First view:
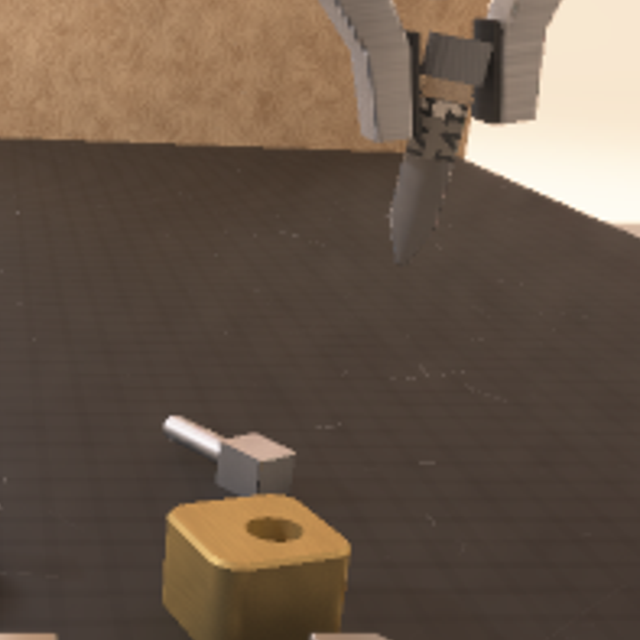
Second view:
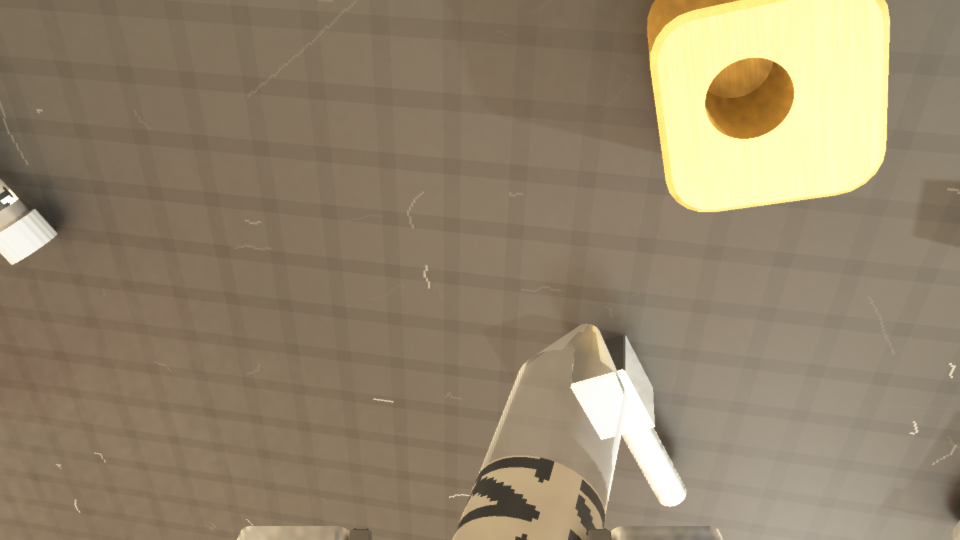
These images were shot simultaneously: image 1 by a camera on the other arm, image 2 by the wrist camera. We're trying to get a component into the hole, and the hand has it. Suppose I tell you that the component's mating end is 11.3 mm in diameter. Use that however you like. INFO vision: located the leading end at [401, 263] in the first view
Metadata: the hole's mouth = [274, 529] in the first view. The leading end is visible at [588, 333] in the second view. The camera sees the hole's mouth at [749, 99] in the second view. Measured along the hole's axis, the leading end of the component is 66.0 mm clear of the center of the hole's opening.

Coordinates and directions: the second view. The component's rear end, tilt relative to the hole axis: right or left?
left
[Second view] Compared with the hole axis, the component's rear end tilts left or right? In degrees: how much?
left, 7°
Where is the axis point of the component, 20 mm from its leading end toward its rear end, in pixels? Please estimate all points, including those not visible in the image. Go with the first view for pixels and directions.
[424, 176]
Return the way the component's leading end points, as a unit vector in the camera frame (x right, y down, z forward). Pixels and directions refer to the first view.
[-0.18, 0.88, 0.43]
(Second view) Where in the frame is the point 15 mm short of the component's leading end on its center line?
[560, 428]
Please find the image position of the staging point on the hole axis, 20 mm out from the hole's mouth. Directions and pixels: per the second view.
[766, 144]
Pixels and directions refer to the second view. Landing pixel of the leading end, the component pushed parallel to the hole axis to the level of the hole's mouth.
[603, 116]
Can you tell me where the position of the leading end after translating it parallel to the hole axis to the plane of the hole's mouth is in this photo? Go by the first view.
[364, 520]
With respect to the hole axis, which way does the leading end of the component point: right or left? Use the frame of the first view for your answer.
left
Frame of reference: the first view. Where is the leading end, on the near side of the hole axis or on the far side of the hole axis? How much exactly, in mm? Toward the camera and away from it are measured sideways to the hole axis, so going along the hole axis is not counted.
far side, 12 mm
